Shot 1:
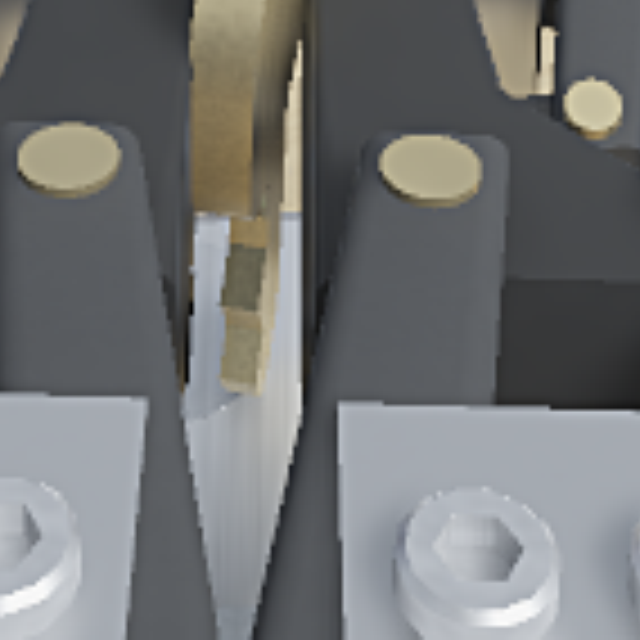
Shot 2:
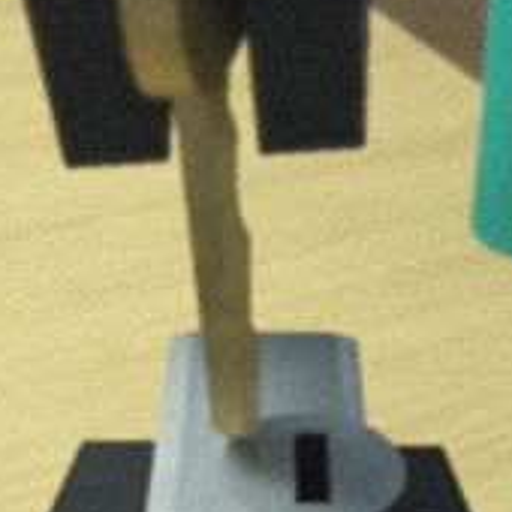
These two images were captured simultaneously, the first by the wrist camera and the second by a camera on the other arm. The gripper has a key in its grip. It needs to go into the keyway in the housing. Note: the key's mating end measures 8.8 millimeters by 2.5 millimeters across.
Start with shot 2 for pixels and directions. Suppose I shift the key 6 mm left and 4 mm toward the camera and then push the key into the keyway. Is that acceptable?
Not yet. That move goes the wrong way. Tilt the key's rear end 5° right, pivoting on its leading end. Roll it 10° counterclockwise, as seen from its rear end. Move the key 6 mm right and 4 mm toward the camera. Then slide it straight in.

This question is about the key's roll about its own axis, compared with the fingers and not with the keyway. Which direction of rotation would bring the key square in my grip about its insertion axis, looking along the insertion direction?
Counterclockwise

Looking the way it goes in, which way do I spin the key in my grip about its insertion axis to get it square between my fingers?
Counterclockwise
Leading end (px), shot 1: (247, 376)
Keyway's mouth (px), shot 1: (172, 328)
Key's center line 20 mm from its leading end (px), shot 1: (253, 212)
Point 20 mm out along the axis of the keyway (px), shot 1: (144, 159)
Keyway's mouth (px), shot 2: (312, 467)
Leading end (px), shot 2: (242, 428)
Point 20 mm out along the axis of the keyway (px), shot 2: (320, 247)
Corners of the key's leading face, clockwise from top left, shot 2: (230, 418), (260, 419), (254, 438), (224, 437)
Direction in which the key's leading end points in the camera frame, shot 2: [0.08, 0.89, 0.46]
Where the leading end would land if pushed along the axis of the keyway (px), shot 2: (242, 433)
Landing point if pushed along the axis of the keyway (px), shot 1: (248, 380)
